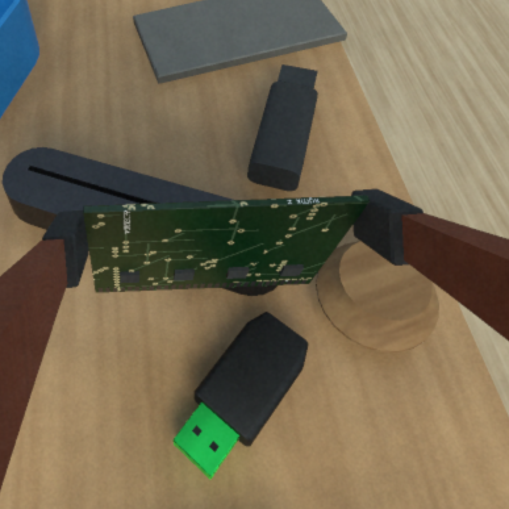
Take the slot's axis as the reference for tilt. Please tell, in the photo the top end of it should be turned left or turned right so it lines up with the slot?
left
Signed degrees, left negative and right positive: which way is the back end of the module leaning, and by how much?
+4°
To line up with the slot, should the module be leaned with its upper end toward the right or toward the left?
Its upper end should be leaned toward the left.
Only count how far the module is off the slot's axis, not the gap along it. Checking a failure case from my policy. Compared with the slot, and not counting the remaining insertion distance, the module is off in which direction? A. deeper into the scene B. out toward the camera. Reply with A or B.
B
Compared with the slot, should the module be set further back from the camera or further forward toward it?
Further back
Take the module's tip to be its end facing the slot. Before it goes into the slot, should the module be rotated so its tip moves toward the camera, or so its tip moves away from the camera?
It should be rotated so its tip moves toward the camera.
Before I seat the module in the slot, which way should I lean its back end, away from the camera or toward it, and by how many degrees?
Away from the camera, by 6 degrees.
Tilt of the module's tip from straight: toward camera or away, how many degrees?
Away, 6°
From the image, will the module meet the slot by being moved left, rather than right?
Yes
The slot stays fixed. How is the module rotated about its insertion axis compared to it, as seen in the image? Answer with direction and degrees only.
counterclockwise 24 degrees
